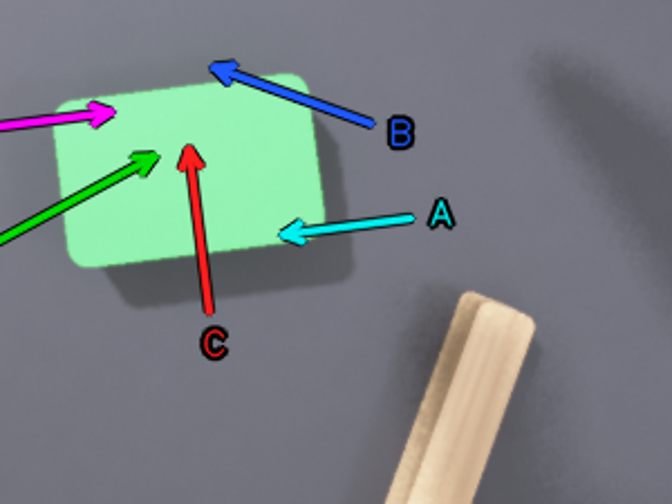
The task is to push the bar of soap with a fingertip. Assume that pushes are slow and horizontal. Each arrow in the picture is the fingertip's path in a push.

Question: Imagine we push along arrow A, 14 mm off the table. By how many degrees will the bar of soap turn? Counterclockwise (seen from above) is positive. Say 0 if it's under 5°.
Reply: -10
